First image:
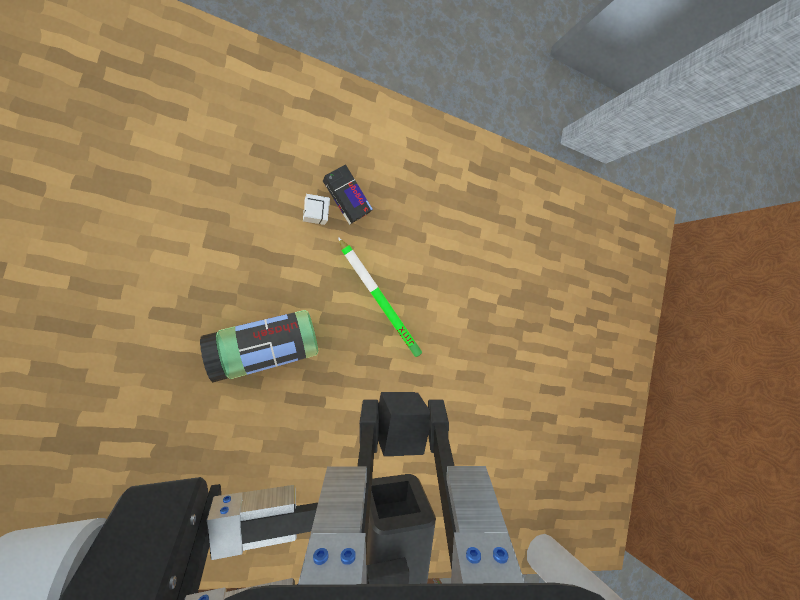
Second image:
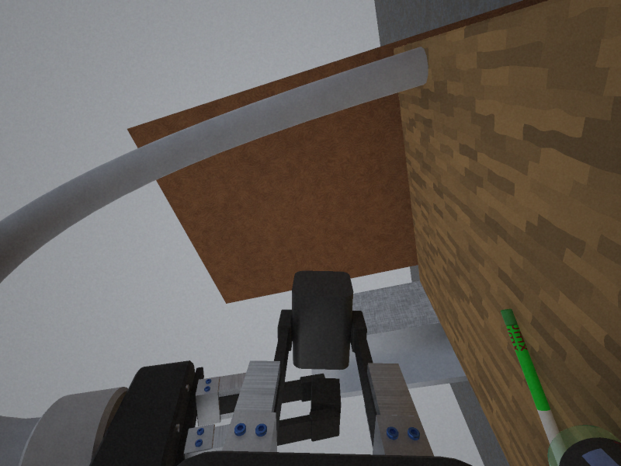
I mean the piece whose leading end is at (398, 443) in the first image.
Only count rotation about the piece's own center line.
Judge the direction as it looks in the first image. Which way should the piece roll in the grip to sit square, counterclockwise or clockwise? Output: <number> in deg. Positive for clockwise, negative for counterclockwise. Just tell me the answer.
16

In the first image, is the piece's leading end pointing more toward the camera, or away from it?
Away

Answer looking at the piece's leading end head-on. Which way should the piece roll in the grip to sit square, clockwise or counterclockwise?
Counterclockwise

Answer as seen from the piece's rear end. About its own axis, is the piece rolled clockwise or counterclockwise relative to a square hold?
Counterclockwise
